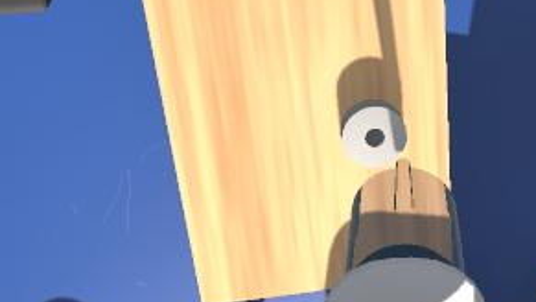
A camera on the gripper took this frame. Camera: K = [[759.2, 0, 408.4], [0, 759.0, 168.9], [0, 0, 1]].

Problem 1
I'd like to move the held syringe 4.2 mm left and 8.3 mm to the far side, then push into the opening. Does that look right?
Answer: Not yet. That move goes the wrong way. Swing the held syringe's tail end 10 degrees right, pivoting on its tip. Move the held syringe 4.2 mm left and 8.3 mm to the near side. Then guide it straight in.
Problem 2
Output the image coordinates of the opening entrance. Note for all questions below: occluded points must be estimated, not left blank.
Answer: x=374, y=137
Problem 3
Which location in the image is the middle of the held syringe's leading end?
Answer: x=403, y=164
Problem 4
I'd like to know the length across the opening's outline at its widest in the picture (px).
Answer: 20 px
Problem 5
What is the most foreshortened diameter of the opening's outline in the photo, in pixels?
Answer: 18 px
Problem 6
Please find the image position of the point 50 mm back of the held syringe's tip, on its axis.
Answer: x=404, y=285
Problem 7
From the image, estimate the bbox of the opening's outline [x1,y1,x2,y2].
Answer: [365, 128, 384, 147]
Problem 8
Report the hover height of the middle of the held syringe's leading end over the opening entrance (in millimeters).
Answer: 2.2 mm
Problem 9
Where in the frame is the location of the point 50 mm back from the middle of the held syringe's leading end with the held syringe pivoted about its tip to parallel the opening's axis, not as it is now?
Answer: x=446, y=269
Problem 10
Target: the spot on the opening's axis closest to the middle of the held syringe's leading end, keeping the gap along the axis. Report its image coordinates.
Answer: x=376, y=141
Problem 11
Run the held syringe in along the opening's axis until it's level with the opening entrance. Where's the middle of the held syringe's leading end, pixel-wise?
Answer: x=401, y=160
